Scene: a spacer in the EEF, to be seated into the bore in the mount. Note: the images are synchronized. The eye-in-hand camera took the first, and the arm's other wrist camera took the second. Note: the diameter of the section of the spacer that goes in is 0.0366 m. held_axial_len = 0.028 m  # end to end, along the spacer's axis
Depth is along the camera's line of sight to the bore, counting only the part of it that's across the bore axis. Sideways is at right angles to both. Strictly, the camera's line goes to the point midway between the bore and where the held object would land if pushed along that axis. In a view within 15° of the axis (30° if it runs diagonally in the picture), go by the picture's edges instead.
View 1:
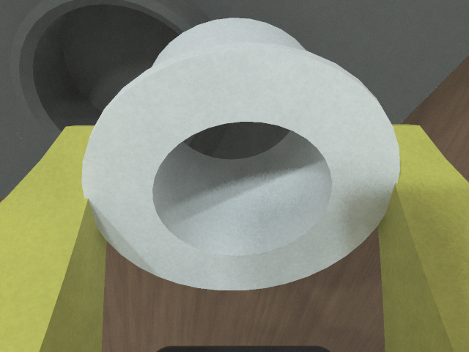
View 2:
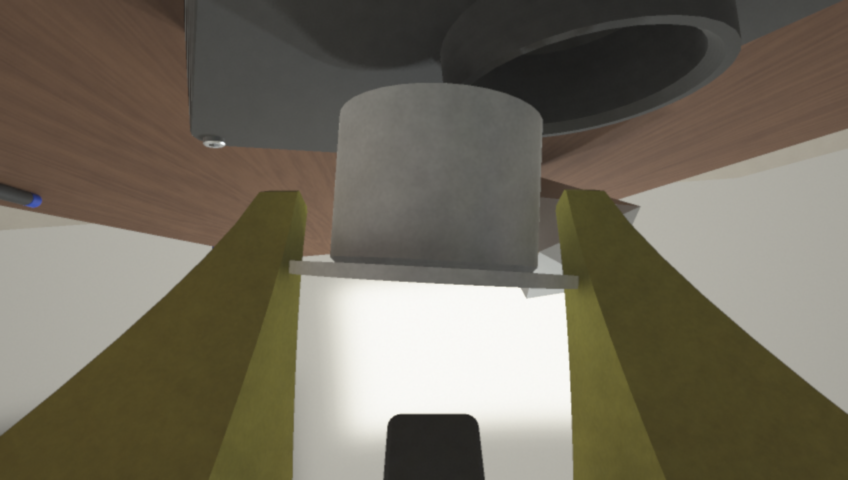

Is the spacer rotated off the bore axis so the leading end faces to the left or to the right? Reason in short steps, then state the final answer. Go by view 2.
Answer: Leading end at (440, 126)
20 mm back along its center line: (434, 234)
If it were straight, that would be at (450, 233)
The difference has a component of 15.4 px to the left
At about 5.41 px/mm, that's 15.4 / 5.41 = 2.8 mm
Its tail end leans asin(2.8 / 20) = 8° that way, so its leading end points to the right
Answer: right
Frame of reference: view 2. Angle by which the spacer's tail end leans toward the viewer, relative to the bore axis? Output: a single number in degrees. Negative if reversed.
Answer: 2
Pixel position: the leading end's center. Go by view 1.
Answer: (233, 105)
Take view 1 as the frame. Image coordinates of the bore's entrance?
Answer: (120, 100)
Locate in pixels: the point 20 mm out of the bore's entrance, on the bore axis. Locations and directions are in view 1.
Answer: (89, 155)
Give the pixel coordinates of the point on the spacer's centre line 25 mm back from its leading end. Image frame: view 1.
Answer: (241, 183)
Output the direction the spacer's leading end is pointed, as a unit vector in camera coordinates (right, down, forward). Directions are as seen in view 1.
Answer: [-0.05, -0.64, 0.77]
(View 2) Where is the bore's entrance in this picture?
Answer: (577, 95)
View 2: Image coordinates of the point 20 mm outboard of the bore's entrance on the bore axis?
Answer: (590, 204)
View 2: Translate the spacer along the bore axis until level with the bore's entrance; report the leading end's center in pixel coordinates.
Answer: (438, 112)
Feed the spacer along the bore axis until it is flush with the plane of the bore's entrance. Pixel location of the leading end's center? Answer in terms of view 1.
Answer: (234, 98)
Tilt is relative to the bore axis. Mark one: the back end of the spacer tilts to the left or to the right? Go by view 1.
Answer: right
